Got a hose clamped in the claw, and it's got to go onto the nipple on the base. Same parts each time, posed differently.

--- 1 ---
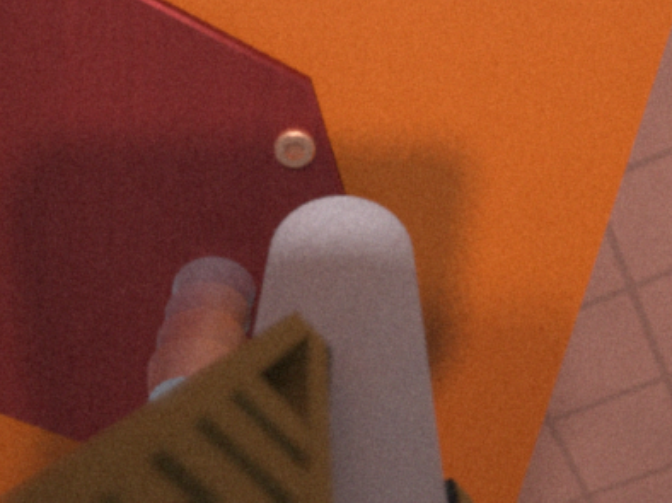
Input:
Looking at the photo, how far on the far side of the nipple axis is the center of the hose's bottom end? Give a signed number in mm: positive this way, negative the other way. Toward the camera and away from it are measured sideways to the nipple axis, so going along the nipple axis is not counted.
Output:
-27.5
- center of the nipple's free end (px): [187, 406]
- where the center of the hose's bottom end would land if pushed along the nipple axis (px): [341, 255]

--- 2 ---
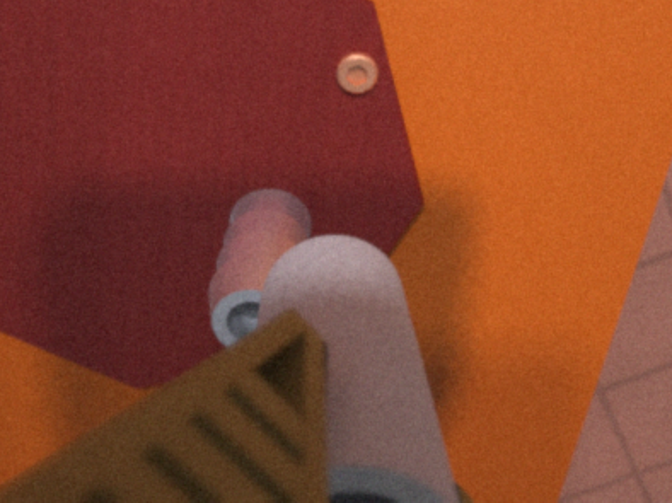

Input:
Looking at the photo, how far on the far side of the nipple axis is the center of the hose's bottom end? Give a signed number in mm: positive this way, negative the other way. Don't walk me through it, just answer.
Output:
-8.0
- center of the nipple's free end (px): [251, 322]
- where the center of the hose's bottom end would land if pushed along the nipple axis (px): [333, 281]
